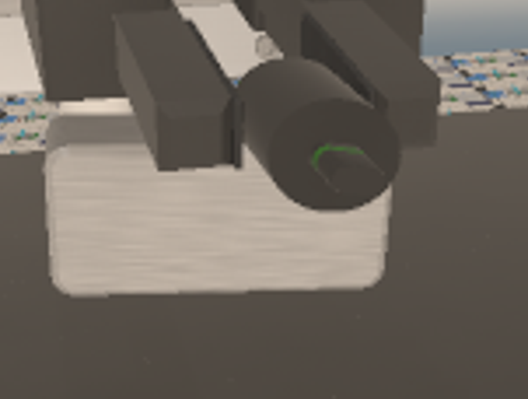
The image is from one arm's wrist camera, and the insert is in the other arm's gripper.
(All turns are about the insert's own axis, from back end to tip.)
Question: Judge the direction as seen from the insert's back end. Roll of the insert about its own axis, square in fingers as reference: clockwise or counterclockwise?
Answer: Counterclockwise
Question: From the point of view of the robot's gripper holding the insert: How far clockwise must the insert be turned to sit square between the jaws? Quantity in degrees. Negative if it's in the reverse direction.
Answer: 12
